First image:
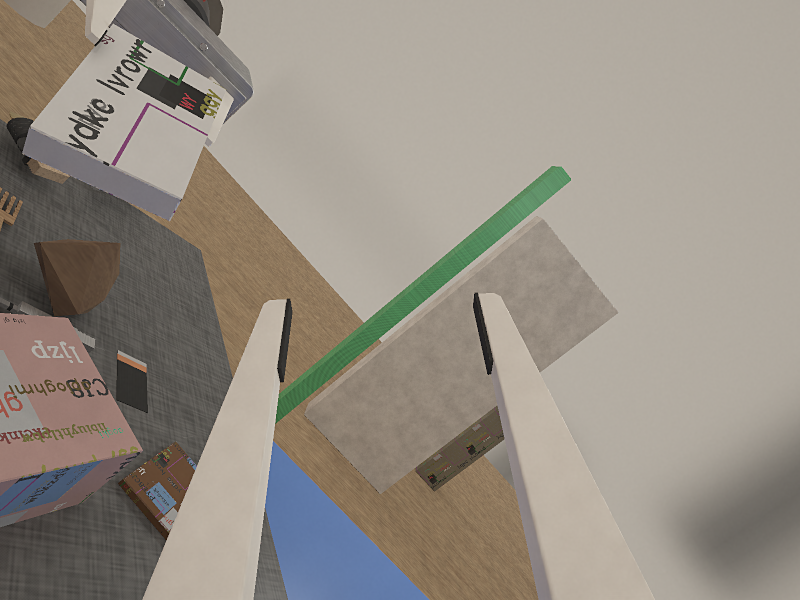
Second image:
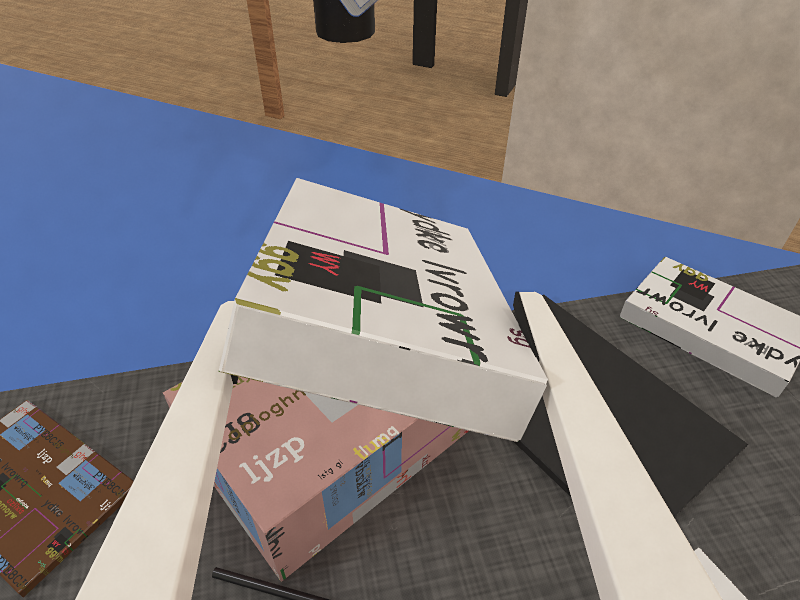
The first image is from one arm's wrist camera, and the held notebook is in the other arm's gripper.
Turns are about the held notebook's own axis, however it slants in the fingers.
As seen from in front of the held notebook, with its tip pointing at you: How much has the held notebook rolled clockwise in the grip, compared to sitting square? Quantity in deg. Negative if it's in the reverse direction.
-18.3

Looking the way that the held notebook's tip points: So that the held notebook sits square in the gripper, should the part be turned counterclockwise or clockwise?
Counterclockwise

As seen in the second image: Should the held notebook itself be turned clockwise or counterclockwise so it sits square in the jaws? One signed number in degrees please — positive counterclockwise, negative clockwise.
+18.3
